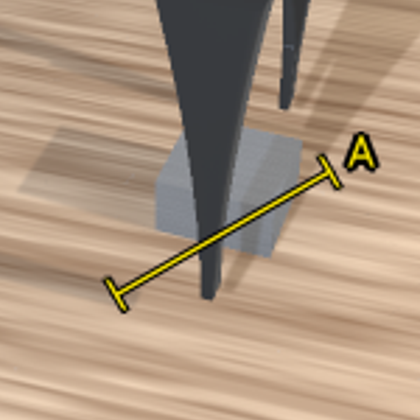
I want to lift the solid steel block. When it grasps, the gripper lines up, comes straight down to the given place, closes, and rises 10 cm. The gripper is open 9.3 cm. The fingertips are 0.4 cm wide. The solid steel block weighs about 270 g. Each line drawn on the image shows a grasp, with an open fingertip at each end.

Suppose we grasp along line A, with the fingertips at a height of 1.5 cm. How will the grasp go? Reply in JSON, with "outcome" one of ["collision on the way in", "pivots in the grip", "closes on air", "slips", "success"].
{"outcome": "slips"}
